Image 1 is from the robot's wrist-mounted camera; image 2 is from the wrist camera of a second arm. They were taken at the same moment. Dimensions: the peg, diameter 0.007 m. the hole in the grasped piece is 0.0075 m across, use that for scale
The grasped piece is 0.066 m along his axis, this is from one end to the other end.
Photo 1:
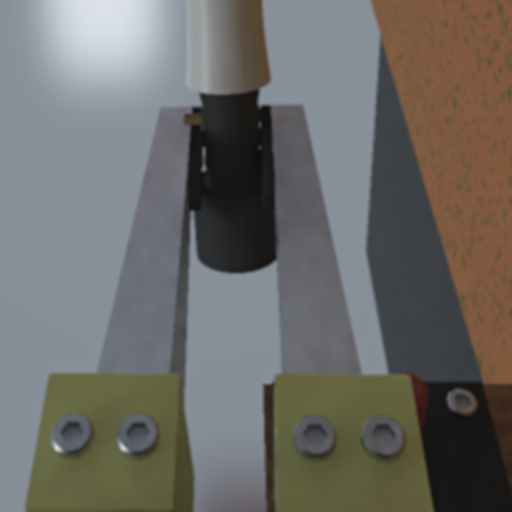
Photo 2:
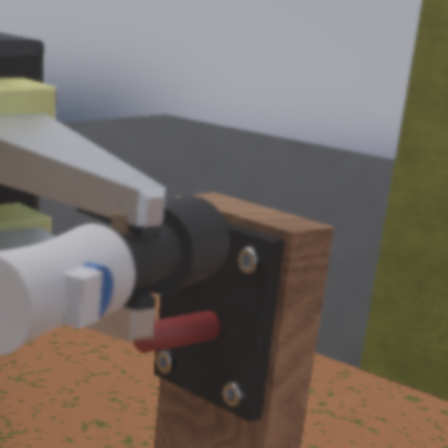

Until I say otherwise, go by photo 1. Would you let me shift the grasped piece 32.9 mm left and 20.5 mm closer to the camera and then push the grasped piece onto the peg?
No. That move goes the wrong way. Swing the grasped piece's back end 3 degrees right and 20 degrees closer to the camera, pivoting on its leading end. Shift the grasped piece 32.9 mm right and 20.5 mm closer to the camera. Then guide it straight on.
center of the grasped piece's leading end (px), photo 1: [238, 252]
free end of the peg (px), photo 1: [409, 386]
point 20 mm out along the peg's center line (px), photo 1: [419, 317]
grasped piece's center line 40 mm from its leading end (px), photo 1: [227, 60]
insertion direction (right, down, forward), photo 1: [0.06, 0.81, 0.58]
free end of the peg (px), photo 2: [137, 339]
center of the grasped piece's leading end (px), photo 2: [192, 237]
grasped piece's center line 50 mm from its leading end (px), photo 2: [50, 285]
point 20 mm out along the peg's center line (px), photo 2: [67, 353]
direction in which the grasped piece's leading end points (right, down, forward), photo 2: [0.57, -0.30, 0.76]
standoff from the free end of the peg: 8.2 mm
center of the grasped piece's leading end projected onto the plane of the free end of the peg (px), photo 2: [222, 233]
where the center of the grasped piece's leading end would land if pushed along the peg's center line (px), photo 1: [239, 278]
